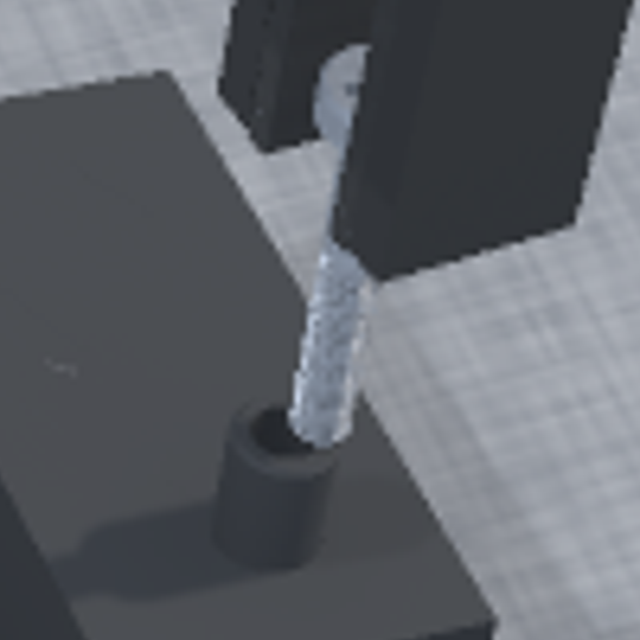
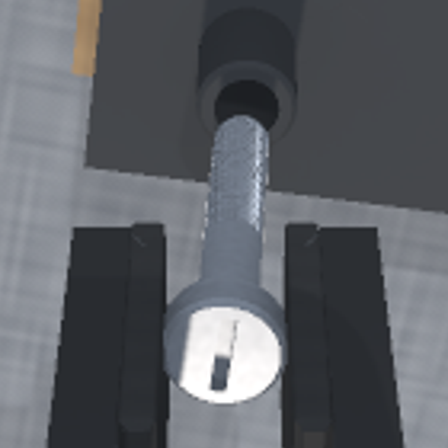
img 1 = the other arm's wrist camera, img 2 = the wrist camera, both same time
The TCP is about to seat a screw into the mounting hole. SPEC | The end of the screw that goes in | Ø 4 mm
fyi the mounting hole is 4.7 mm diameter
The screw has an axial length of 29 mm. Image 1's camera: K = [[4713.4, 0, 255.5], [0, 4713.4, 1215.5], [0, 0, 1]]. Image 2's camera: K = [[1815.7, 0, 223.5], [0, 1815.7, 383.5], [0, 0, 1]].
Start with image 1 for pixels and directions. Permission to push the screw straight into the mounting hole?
Not yet. Swing the screw's tail end 3° to the far side, pivoting on its tip. Shift the screw 2 mm left and 1 mm to the near side. Then slide it straight in.
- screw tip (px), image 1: x=320, y=423
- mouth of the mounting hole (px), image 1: x=286, y=432
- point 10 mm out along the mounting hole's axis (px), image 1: x=309, y=315
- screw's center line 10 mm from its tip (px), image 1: x=341, y=311
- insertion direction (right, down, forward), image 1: [-0.14, 0.59, 0.79]
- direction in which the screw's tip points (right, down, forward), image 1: [-0.12, 0.56, 0.82]
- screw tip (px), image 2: x=241, y=139
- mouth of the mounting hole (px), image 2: x=246, y=109
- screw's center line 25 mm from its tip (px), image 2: x=226, y=321
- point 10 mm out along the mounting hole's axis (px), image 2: x=245, y=179
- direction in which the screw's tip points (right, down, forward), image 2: [0.05, -0.56, 0.83]
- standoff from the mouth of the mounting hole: 0 mm
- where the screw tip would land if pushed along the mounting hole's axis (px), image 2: x=241, y=137
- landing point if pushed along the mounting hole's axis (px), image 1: x=319, y=426
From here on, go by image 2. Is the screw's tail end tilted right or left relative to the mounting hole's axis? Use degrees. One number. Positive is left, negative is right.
+2
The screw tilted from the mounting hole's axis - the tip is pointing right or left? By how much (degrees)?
right, 2°
